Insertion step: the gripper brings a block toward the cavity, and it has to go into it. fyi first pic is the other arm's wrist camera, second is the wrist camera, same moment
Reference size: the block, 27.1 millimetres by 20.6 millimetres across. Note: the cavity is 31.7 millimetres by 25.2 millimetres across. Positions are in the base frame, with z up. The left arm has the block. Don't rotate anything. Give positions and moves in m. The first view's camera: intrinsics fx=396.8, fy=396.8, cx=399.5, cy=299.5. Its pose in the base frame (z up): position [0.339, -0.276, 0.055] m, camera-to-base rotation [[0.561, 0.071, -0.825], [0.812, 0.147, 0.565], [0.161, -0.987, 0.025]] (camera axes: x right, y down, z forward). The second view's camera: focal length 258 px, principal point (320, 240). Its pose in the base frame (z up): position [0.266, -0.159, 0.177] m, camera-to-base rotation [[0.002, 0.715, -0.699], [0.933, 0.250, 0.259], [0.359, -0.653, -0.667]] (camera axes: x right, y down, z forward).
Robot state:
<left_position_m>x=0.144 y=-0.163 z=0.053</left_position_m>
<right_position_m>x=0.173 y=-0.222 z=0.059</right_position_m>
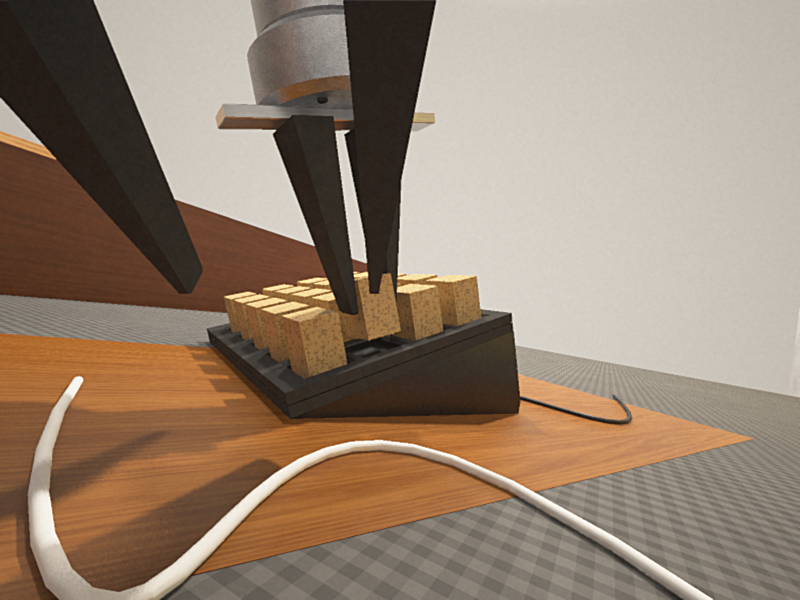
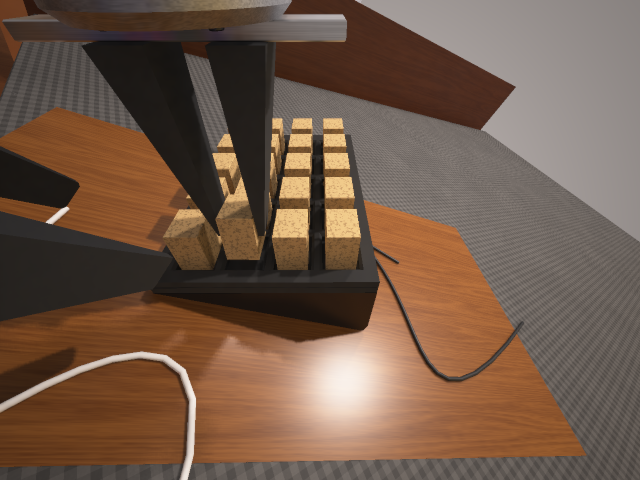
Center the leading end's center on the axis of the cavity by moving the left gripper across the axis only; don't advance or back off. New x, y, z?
x=0.143 y=-0.165 z=0.052

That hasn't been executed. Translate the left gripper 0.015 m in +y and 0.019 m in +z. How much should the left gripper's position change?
x=0.000 y=0.015 z=0.019
